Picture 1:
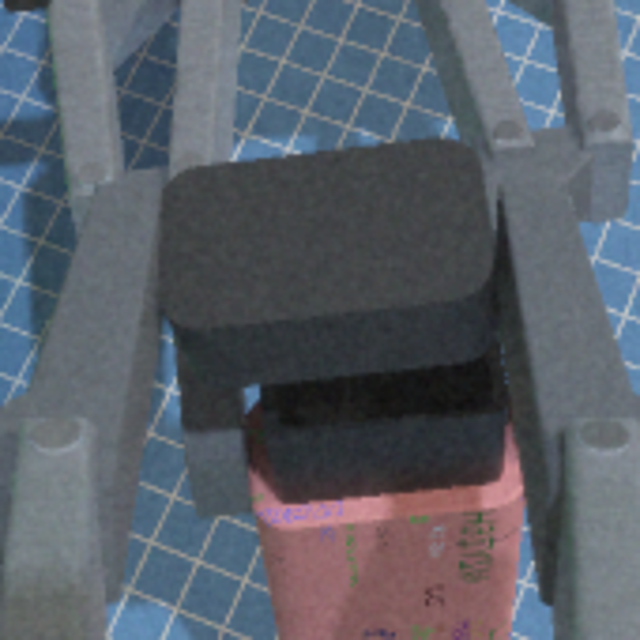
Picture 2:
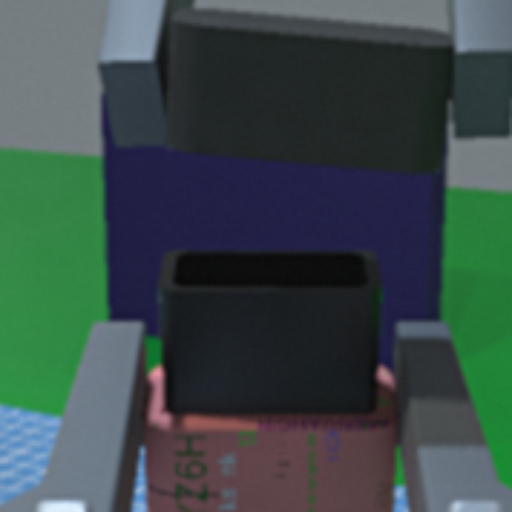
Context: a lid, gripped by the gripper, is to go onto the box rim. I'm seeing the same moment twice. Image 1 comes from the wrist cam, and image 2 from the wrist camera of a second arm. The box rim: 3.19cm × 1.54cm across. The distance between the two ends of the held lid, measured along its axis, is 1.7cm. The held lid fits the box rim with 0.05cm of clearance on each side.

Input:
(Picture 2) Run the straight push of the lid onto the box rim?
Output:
No. Tilt the lid's back end 5° left and 5° toward the camera, pivoting on its leading end. Move the lid 4.6 mm left. Then push it straight on.
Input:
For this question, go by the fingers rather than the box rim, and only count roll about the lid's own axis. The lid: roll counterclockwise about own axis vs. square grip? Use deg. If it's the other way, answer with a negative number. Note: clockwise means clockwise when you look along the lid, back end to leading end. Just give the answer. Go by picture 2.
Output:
4
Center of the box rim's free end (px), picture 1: [381, 372]
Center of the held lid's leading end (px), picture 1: [339, 297]
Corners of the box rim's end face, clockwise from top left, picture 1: [255, 334], [494, 310], [511, 411], [263, 437]
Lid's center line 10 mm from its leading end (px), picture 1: [329, 258]
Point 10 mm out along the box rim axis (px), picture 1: [379, 332]
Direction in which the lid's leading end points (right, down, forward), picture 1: [0.12, 0.48, 0.87]
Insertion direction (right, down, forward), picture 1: [0.04, 0.57, 0.82]
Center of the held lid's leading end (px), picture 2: [303, 148]
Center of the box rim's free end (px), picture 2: [270, 269]
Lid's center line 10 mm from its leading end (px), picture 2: [310, 76]
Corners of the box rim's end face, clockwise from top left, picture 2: [164, 249], [375, 249], [383, 290], [156, 290]
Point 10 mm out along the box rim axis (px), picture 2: [270, 204]
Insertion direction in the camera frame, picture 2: [0.00, 0.90, 0.43]
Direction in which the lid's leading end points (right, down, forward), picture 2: [-0.09, 0.93, 0.35]
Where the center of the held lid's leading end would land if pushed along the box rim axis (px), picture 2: [301, 270]
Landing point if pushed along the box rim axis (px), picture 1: [345, 373]
